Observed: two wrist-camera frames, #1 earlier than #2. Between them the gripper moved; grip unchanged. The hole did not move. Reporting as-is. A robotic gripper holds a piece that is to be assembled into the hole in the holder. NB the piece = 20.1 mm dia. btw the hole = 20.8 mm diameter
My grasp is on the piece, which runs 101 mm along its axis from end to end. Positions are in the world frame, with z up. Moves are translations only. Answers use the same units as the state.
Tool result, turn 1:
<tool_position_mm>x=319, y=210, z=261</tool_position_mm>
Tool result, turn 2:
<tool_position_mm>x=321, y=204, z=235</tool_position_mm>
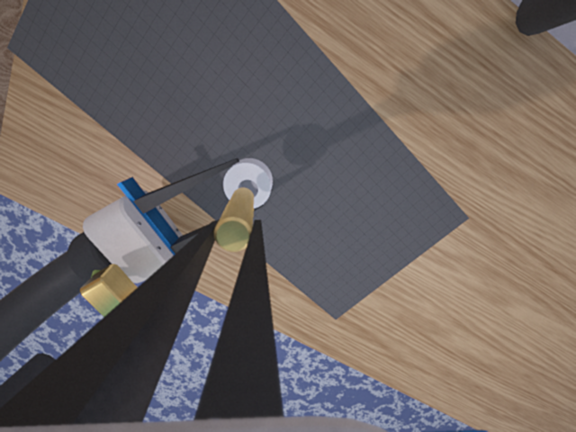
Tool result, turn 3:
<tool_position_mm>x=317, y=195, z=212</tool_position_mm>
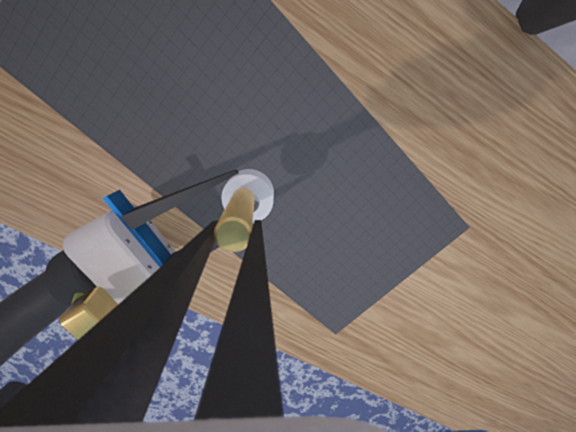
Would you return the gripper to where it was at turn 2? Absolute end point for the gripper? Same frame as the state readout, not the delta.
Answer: x=321, y=204, z=235

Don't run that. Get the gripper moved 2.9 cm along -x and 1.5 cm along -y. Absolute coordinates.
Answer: x=288, y=180, z=212
